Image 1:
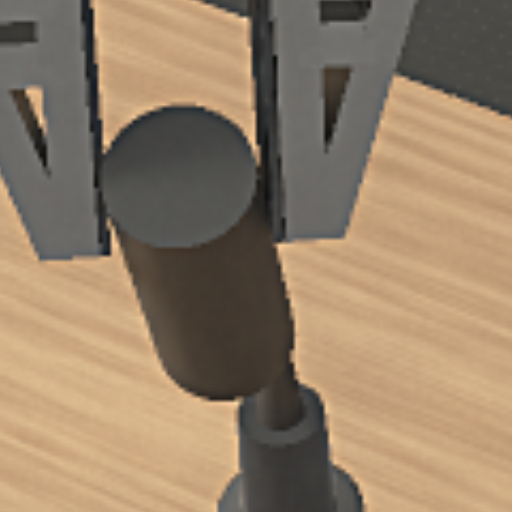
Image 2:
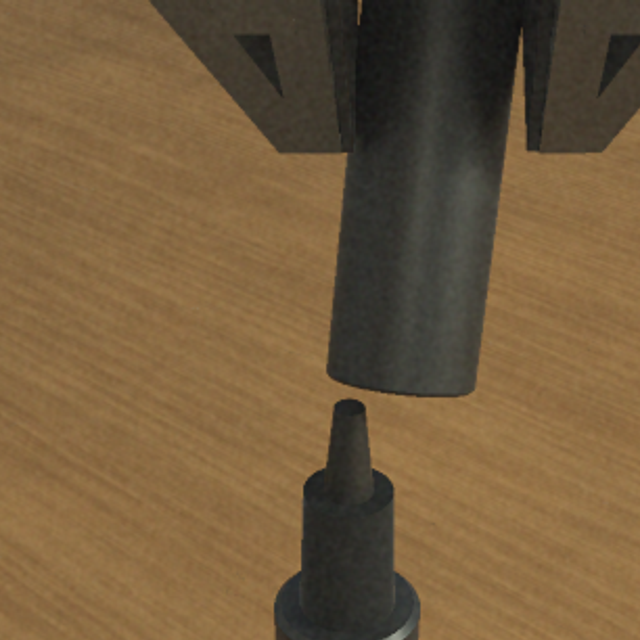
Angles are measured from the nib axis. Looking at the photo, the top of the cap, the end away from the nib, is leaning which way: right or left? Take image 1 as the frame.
left
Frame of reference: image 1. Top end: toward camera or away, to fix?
away
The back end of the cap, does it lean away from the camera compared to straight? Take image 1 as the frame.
No
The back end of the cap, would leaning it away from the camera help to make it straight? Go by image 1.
Yes
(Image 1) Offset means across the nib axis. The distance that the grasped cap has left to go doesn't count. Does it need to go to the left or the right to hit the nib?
right
